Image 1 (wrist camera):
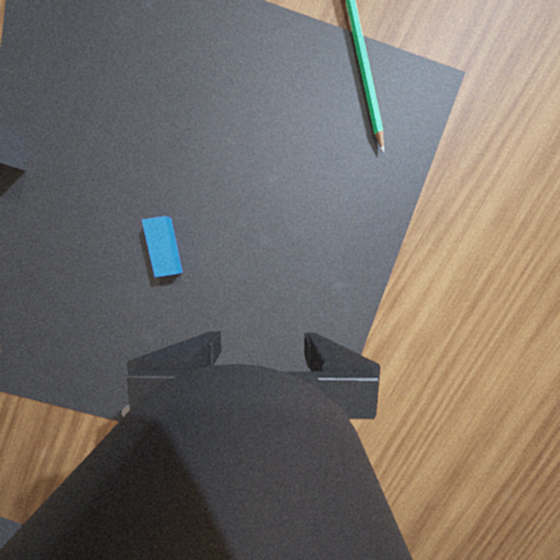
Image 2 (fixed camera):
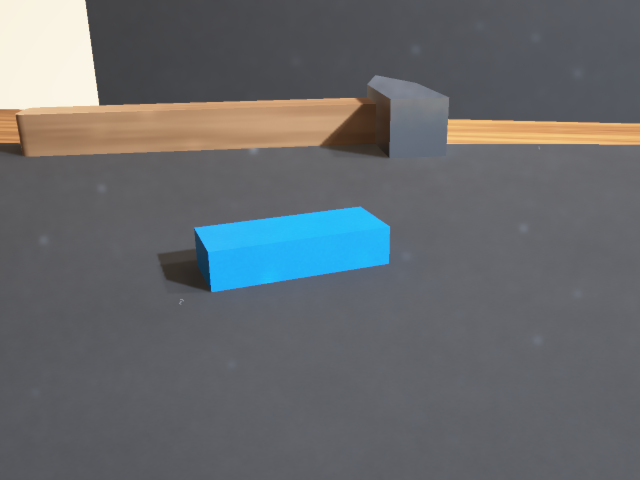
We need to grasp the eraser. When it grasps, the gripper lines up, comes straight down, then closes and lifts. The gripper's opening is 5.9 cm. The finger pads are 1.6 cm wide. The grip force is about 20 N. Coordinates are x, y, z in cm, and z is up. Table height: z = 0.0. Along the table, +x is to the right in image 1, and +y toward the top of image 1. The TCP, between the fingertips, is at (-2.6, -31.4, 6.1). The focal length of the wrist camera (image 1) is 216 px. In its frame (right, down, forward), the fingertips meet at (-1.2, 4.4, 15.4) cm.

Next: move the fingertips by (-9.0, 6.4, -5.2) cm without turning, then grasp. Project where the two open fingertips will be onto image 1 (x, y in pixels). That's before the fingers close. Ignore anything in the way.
(134, 250) and (199, 251)

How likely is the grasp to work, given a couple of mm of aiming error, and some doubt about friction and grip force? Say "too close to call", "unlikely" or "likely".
too close to call

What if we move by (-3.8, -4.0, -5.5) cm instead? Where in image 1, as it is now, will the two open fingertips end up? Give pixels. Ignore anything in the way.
(198, 357) and (258, 357)

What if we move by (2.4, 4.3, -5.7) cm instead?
(261, 273) and (323, 274)
